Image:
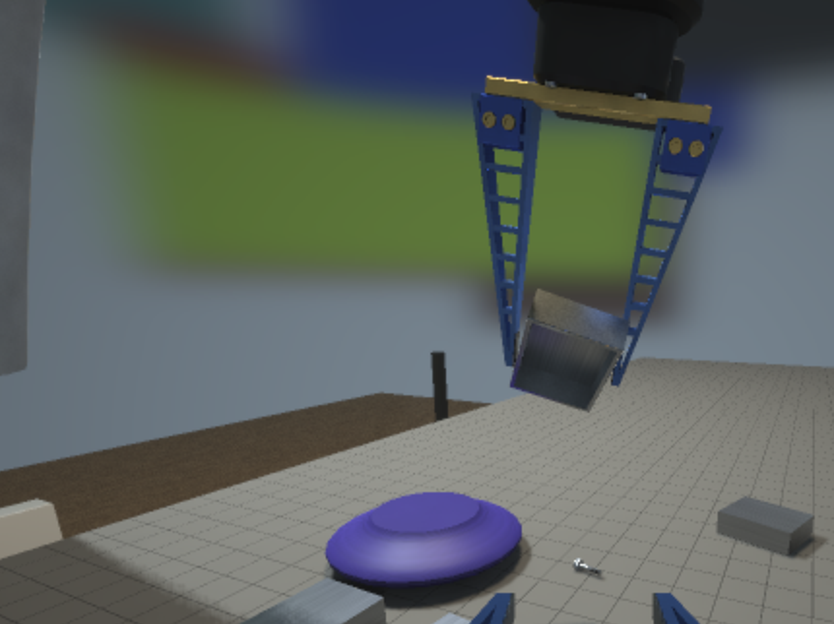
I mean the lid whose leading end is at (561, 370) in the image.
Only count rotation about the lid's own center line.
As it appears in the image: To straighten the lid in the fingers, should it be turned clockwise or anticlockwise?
anticlockwise

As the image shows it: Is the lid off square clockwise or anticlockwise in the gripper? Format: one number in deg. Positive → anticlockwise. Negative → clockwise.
-14

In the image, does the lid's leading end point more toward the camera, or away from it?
toward

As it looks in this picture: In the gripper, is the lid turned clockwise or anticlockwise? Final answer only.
clockwise

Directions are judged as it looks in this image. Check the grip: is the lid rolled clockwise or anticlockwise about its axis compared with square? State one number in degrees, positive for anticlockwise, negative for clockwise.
-14
